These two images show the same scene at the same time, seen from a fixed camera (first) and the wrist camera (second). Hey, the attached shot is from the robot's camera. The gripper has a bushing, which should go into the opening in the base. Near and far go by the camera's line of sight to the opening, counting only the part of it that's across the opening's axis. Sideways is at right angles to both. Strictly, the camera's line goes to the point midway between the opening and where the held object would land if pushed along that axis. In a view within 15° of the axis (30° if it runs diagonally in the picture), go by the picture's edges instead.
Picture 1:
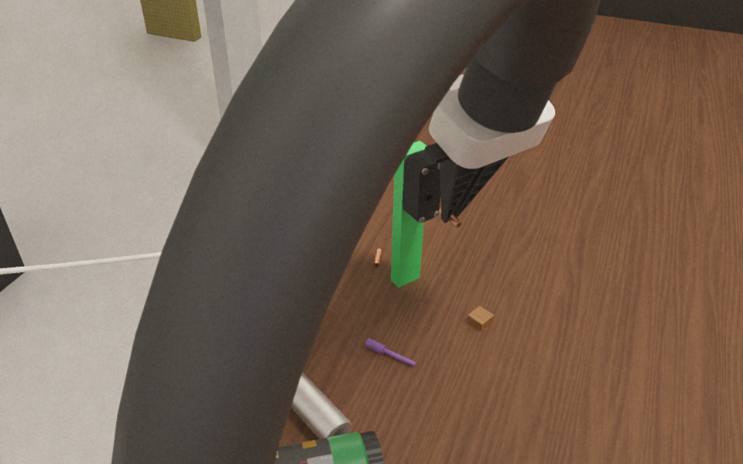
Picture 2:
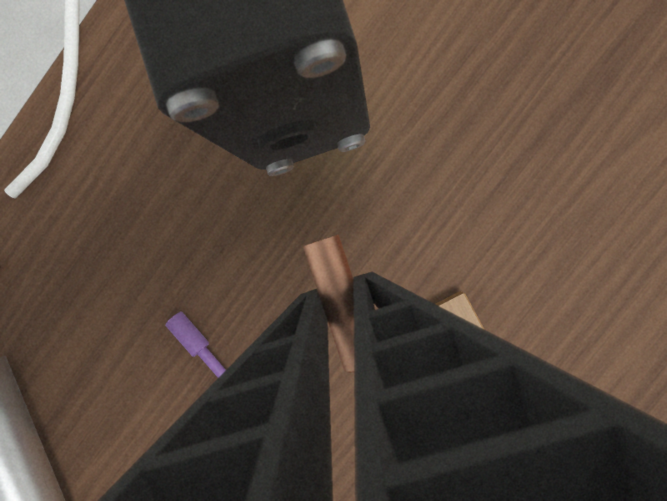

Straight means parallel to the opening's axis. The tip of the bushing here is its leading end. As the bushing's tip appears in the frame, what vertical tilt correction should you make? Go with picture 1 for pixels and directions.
Tip tilted down
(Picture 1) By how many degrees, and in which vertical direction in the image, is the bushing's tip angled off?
2° up
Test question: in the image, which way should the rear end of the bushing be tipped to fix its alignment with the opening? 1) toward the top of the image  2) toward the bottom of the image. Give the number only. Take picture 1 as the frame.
1
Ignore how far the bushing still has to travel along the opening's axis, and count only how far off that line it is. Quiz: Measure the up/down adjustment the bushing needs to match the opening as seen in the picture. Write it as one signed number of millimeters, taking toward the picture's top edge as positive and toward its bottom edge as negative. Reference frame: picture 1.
+1.7 mm
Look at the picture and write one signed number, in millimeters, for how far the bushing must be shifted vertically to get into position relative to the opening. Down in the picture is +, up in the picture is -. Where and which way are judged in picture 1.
-1.7 mm
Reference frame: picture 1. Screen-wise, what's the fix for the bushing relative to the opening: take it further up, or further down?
Take it further up on the screen.
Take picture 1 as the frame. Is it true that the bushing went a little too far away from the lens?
Yes
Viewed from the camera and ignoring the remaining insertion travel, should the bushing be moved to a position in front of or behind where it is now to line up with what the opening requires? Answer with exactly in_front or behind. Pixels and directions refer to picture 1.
in_front
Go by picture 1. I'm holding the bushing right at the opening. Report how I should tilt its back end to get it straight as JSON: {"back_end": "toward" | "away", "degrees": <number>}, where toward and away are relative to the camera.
{"back_end": "toward", "degrees": 3}
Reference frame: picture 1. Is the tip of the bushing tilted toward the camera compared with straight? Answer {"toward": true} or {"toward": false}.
{"toward": true}
